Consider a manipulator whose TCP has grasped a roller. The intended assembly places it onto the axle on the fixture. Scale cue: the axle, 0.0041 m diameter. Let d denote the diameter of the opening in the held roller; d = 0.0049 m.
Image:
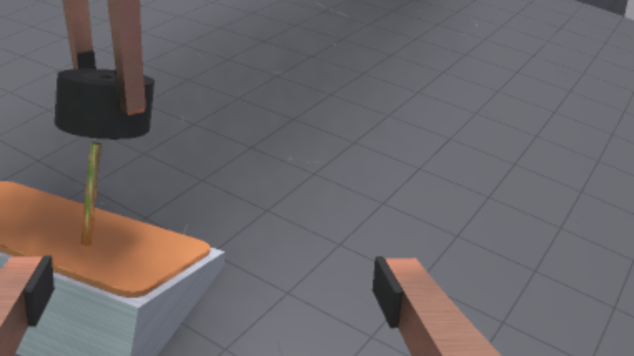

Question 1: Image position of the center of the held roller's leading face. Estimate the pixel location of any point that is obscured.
[101, 127]
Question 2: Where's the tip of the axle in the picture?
[96, 143]
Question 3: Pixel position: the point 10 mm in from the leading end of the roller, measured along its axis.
[104, 101]
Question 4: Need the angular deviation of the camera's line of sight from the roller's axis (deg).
77
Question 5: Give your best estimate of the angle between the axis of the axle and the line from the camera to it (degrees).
76
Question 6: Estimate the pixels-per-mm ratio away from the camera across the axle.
0.6
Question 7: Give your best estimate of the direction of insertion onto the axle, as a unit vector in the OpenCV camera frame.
[-0.14, 0.94, 0.32]
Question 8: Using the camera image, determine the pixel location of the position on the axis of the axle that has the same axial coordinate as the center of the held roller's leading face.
[97, 129]
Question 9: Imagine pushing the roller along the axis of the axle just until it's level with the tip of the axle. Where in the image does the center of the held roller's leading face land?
[100, 141]
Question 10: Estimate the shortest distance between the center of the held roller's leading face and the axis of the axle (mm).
3.6
